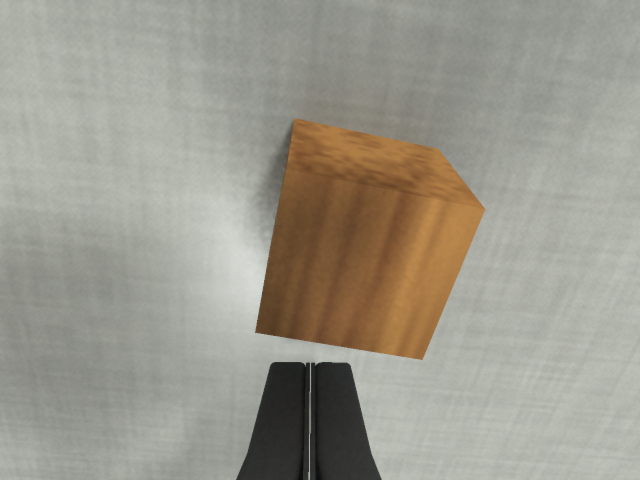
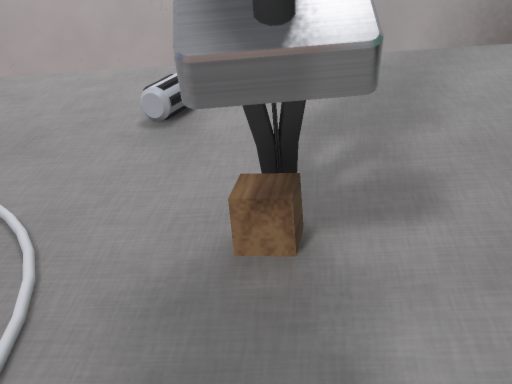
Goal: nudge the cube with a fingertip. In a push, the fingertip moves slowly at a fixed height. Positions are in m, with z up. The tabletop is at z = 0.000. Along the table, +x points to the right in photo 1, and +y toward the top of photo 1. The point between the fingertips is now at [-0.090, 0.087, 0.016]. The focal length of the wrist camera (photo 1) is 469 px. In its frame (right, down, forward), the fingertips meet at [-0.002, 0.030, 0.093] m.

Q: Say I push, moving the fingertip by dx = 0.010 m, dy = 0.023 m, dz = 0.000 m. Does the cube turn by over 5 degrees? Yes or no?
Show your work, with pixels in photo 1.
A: The push goes from [310, 393] to [364, 295].
In photo 1, it goes mostly up.
The center of mass is at [355, 232]. Projected to the push's height, it's at [356, 239].
The push's line passes right of the center of mass.
Pushing up, right of the center of mass, turns it counterclockwise.
Answer: Yes
